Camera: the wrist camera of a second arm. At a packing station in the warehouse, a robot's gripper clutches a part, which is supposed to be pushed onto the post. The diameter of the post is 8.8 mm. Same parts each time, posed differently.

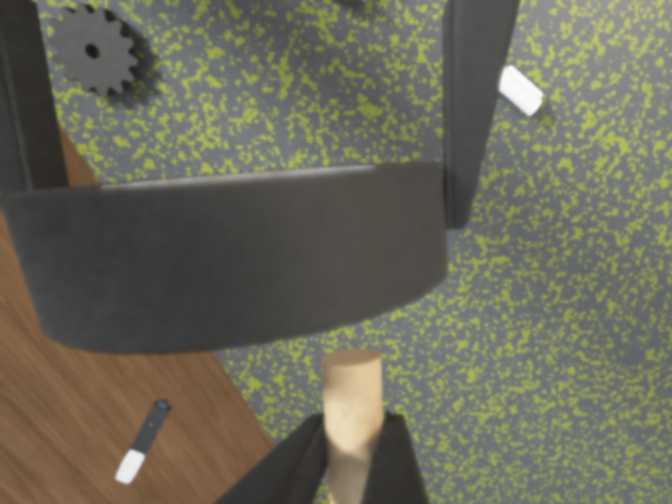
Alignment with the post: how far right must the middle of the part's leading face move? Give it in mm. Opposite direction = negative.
11.1
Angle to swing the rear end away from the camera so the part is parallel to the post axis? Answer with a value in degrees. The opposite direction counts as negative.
4
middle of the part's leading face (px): (269, 286)

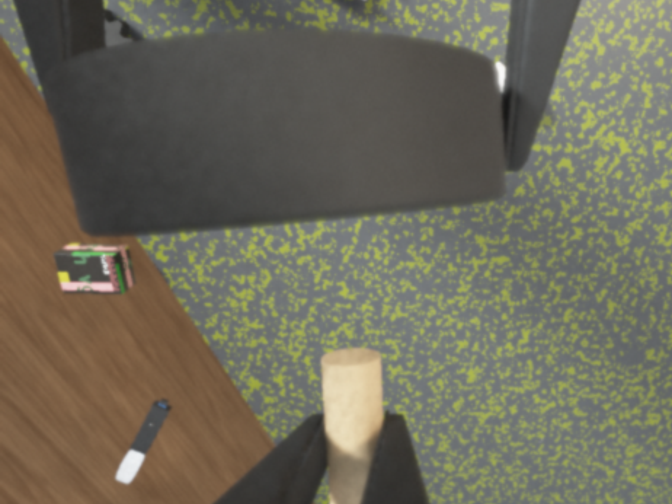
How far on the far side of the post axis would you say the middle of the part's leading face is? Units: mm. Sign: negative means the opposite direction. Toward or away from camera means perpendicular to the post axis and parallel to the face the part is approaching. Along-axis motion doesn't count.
-2.5
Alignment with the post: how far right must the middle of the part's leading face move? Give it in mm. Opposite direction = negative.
4.0
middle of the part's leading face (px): (315, 213)

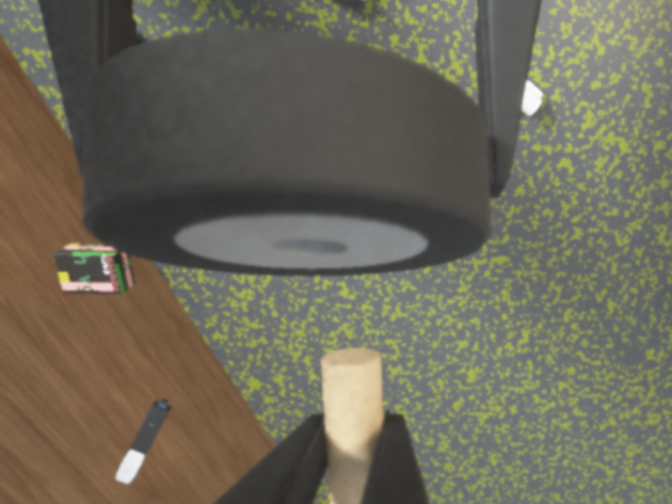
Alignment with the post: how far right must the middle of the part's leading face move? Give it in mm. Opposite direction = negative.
5.2
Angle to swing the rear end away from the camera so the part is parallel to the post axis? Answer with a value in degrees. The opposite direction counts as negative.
-18
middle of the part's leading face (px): (309, 247)

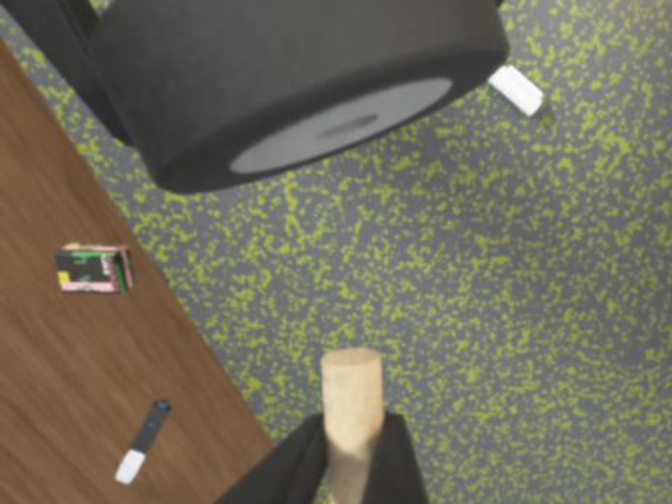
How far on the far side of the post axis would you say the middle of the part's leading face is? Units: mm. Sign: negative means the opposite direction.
4.4
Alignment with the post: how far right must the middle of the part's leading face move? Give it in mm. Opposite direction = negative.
-0.6
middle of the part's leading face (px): (344, 129)

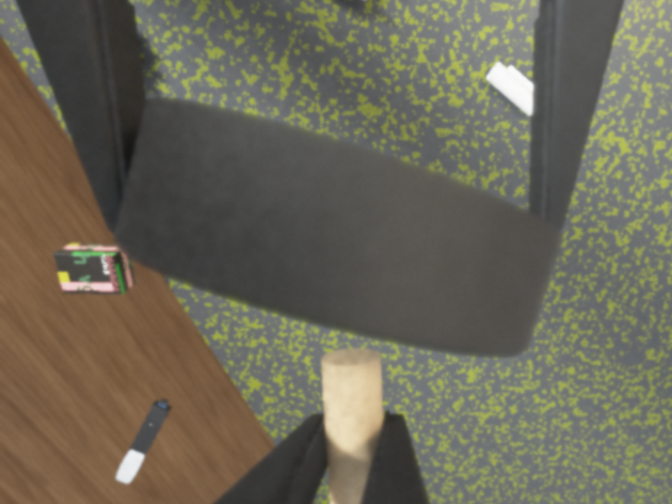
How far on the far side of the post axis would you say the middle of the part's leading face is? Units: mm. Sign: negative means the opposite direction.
-6.4
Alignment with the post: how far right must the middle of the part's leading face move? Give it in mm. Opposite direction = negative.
1.1
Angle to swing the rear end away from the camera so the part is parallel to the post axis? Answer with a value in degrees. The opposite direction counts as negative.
-4
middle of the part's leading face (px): (340, 295)

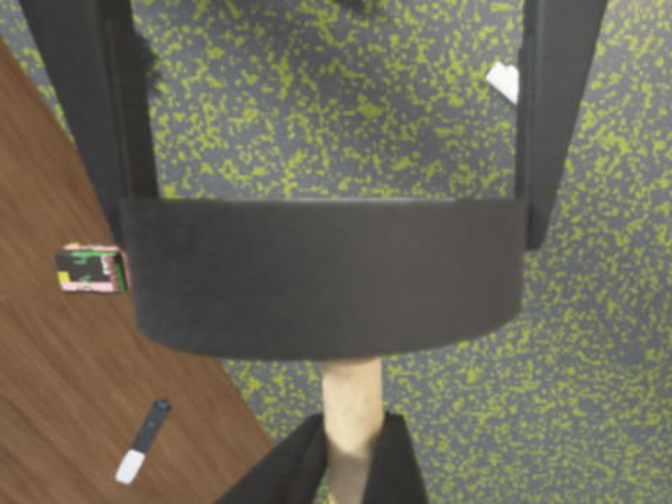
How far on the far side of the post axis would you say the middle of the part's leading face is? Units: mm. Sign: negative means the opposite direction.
-0.3
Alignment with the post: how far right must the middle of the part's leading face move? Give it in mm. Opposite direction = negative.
0.6
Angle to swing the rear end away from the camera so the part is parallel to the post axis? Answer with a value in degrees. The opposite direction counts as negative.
0
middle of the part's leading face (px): (344, 307)

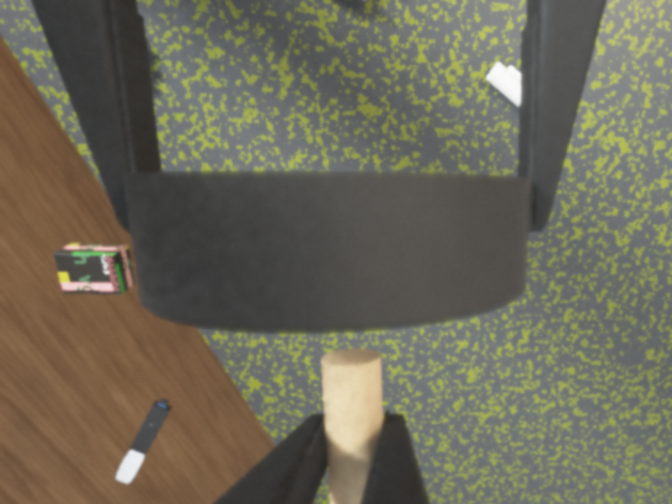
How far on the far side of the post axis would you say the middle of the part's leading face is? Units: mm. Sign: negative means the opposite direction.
0.0
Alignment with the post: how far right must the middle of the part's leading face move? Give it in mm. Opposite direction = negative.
0.0
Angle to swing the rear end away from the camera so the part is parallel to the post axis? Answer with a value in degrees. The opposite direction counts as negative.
0
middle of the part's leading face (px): (348, 288)
